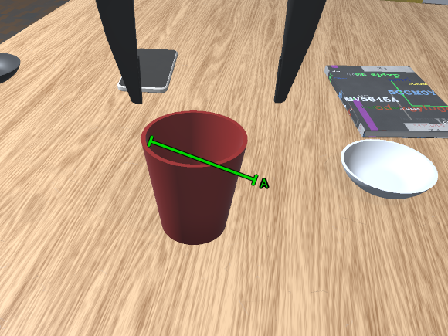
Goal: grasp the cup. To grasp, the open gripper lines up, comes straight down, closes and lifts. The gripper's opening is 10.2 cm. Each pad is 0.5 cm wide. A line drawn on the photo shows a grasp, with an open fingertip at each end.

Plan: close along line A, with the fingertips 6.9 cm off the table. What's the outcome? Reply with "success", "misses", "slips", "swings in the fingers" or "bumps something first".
success
